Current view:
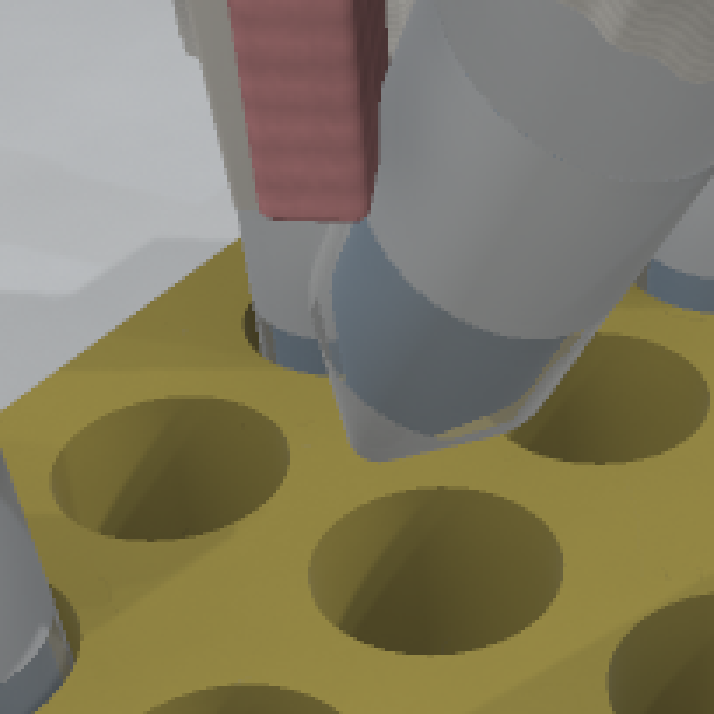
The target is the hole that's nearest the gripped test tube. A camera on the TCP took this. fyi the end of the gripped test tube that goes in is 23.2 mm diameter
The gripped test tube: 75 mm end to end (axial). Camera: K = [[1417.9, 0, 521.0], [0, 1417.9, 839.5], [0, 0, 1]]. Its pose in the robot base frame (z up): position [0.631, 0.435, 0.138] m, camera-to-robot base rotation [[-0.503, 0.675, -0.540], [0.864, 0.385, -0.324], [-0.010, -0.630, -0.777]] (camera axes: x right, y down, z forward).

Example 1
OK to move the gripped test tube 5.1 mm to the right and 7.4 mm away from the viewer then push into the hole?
Not yet. That move goes the wrong way. Tilt the gripped test tube's top 19° to the left and 27° away from the viewer, pivoting on its leading end. Shift the gripped test tube 5.1 mm to the right and 7.4 mm toward the viewer. Then push it straight in.

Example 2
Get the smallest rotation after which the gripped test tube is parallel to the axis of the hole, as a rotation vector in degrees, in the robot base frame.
[31, -9, 0]

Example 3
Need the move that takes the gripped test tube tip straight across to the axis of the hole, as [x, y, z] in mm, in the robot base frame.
[3.0, 8.5, 0.0]

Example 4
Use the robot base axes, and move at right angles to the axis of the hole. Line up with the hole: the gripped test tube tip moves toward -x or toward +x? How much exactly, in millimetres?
+x, 3.0 mm

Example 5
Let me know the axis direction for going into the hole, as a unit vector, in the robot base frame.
[0.00, 0.00, -1.00]
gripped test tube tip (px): [374, 436]
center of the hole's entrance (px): [436, 566]
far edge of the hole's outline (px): [428, 487]
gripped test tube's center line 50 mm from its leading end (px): [570, 82]
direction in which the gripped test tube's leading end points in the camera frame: [-0.36, 0.23, 0.90]
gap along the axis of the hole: 11.2 mm
